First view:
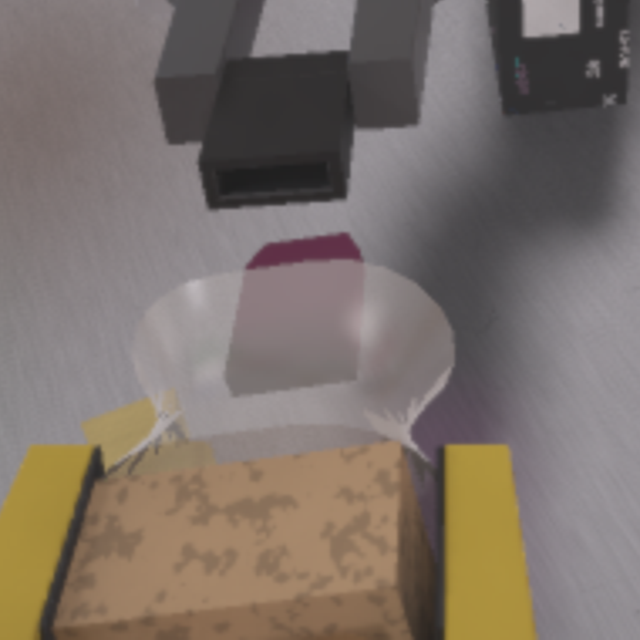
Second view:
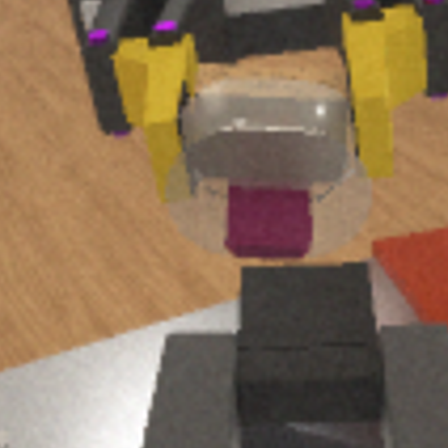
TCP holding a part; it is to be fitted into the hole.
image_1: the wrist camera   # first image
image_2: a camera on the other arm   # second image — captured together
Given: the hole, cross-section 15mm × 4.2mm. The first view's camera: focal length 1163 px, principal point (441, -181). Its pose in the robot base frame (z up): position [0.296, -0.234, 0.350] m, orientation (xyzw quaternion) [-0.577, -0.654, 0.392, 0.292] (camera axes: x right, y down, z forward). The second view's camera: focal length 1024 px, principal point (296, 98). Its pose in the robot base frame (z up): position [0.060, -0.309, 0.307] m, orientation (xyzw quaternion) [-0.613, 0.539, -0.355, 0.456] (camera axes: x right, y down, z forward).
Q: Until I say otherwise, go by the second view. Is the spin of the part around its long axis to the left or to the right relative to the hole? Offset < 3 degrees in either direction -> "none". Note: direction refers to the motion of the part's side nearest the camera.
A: right

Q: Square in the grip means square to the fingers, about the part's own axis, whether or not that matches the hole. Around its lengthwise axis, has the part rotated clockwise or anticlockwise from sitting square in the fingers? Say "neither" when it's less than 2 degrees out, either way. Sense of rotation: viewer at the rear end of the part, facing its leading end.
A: anticlockwise

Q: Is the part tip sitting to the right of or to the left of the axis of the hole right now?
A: left

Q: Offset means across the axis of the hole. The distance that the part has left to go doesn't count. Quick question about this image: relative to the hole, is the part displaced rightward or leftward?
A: It's displaced leftward.

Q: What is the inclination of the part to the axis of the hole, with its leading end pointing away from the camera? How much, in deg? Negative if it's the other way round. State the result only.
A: -1

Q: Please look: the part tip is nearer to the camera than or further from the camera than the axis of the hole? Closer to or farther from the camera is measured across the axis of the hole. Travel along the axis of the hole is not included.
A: further

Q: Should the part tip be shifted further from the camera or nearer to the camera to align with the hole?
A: nearer

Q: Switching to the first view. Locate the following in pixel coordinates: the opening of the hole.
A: (272, 181)

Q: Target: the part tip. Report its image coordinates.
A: (308, 245)

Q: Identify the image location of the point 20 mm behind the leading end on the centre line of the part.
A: (290, 379)

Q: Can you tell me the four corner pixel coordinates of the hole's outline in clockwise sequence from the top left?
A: (214, 172), (326, 164), (330, 189), (220, 197)

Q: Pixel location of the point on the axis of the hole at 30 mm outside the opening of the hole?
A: (236, 363)

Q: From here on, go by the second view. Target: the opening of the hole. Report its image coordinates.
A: (305, 286)

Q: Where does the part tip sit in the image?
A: (268, 252)

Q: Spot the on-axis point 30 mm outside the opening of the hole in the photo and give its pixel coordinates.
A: (301, 178)

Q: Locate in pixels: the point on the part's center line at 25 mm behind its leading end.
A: (269, 172)

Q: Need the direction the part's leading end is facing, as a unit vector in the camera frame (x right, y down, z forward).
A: [0.02, 0.45, -0.89]

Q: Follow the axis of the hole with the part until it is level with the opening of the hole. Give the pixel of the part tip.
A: (267, 295)

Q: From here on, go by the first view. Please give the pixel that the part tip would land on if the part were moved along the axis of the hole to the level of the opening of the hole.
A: (317, 187)
